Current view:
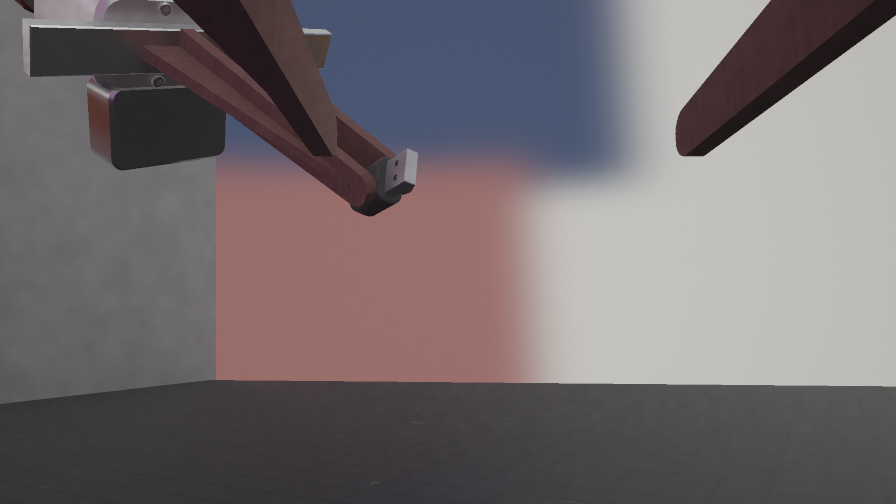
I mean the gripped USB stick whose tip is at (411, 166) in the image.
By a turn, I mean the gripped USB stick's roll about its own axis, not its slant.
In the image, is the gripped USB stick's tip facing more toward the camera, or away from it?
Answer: Toward
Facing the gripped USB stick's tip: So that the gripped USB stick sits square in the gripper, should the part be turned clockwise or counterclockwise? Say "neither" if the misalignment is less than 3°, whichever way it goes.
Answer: Counterclockwise
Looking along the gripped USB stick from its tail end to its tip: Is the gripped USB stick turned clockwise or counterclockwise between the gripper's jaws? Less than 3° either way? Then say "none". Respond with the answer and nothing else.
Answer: Counterclockwise
